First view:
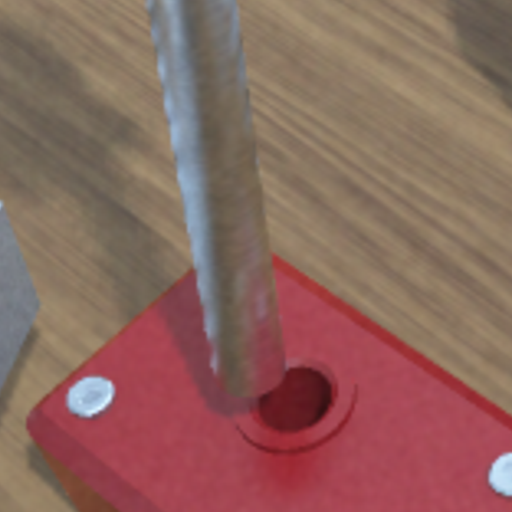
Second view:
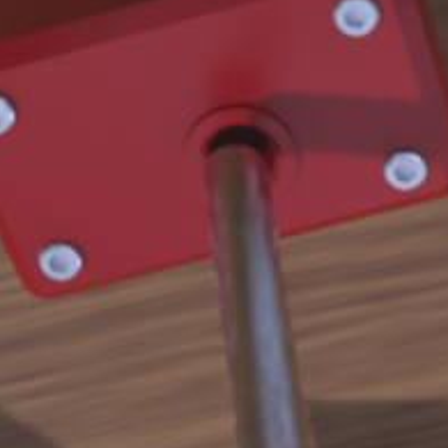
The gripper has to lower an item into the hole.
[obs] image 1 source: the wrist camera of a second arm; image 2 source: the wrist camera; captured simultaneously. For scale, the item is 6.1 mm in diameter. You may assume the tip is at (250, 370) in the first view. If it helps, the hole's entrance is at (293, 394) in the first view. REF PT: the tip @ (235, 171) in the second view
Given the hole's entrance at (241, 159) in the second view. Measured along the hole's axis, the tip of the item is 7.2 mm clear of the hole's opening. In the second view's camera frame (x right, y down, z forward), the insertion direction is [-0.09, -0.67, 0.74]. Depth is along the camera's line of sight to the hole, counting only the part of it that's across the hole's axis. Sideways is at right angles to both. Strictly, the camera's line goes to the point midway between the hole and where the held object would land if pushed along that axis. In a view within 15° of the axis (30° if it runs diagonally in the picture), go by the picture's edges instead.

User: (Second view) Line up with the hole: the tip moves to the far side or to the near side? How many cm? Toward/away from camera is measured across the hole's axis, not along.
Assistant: Far side, 0.3 cm

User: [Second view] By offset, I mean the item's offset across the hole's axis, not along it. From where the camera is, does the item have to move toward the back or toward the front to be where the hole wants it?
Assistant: back

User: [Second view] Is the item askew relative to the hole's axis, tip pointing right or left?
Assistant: Left

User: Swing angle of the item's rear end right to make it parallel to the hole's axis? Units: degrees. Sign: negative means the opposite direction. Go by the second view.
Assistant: -6

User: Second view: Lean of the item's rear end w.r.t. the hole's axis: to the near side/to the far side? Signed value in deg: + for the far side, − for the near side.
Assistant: 9
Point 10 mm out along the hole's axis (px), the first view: (270, 333)
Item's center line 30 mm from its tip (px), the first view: (206, 94)
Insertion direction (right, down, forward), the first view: [0.03, 0.65, 0.76]
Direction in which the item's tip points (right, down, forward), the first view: [-0.05, 0.77, 0.63]
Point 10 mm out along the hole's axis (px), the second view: (240, 211)
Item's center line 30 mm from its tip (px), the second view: (266, 394)
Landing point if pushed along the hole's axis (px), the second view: (236, 134)
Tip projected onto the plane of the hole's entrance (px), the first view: (268, 413)

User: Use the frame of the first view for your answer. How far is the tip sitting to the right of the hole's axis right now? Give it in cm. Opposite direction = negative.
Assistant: -0.3
